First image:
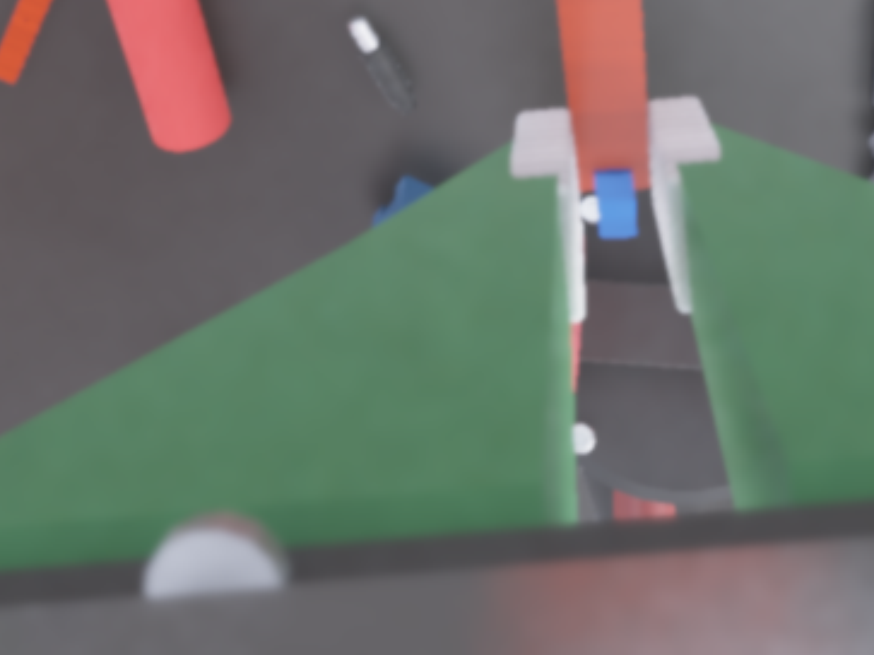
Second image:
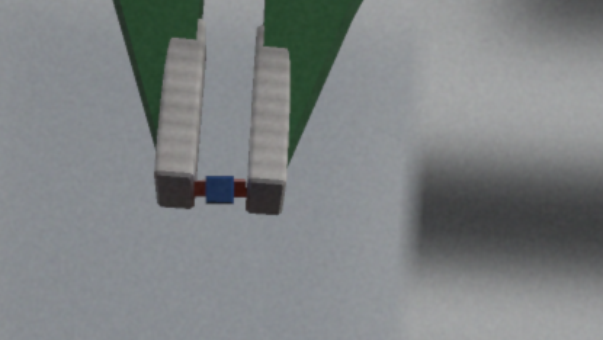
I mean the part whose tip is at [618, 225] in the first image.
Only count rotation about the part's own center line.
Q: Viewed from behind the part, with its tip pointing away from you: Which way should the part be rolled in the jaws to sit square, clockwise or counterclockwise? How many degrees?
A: Counterclockwise, 4 degrees
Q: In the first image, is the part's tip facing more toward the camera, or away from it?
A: Away
